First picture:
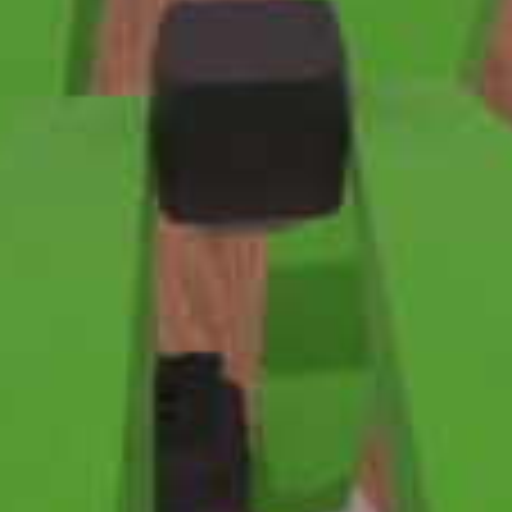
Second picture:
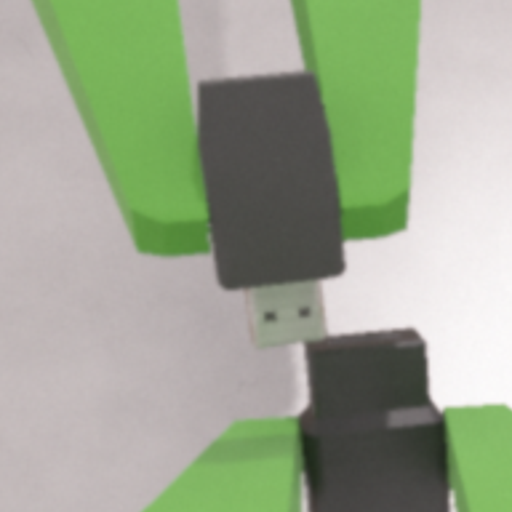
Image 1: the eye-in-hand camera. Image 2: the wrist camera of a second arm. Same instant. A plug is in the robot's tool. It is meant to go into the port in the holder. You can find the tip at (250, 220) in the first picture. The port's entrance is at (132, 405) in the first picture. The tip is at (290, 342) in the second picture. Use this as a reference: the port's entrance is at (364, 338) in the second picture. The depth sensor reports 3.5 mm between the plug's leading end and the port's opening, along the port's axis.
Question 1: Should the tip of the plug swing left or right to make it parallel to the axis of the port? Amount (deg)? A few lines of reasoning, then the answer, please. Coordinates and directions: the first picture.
Tip at (250, 220)
20 mm back along its center line: (250, 95)
If it were straight, that would be at (242, 96)
The difference has a component of 8.0 px right
At about 14.52 px/mm, that's 8.0 / 14.52 = 0.6 mm
Its rear end leans asin(0.6 / 20) = 2° that way, so its tip points left
=> Right, 2 degrees

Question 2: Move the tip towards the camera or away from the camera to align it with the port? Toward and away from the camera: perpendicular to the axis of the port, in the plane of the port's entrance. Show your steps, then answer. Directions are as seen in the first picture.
The first picture: tip at (250, 220), port at (132, 405)
The second picture: tip at (290, 342), port at (364, 338)
Let g be the gap along the axis, d the offset away from the first picture's camera, and s the offset to the right in the first picture
s ≈ 10.4 mm
In the first picture it looks 12.0 mm out along the axis: 0.37 g + 0.93 d - 0.07 s = 12.0
In the second picture it looks 0.2 mm out along the axis: 0.97 g - 0.23 d - 0.04 s = 0.2
Solving: g = 3.5 mm, d = 12.3 mm
=> Towards

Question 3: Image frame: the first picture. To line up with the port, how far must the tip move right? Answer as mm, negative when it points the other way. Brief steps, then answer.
Tip at (250, 220), port at (132, 405)
Gap along the axis ≈ 3.5 mm
Pushed straight in, it lands at (251, 239)
Its miss has a component of 137.9 px right
Scale that way ≈ 13.29 px/mm
Offset = 137.9 / 13.29 = 10.4 mm
=> -10.4

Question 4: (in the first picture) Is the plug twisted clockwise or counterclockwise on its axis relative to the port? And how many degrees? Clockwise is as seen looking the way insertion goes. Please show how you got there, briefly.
Across its tip, its midline runs from (196, 222) to (304, 217)
Matched to the port, that would run from (196, 223) to (304, 217)
So it's rolled about 0°
=> 0 degrees

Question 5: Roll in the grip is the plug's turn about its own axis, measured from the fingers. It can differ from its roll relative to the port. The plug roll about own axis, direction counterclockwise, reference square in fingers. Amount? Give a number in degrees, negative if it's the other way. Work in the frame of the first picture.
0
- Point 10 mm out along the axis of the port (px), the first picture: (122, 353)
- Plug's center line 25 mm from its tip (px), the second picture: (259, 105)
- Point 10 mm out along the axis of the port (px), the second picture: (357, 254)
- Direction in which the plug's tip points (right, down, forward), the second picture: [0.07, 0.94, 0.34]
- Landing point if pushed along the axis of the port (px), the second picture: (293, 373)
